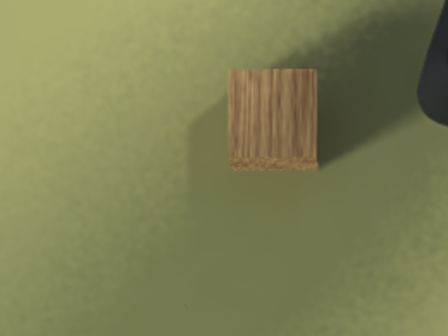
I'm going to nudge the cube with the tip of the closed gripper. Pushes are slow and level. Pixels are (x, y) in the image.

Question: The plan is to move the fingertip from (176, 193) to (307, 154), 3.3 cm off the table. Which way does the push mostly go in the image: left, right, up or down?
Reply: right

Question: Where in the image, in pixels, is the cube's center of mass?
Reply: (273, 120)

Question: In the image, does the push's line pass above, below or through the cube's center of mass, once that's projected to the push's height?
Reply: Below it

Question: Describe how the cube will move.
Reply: It slides, and turns counterclockwise by about 10° (seen from above).
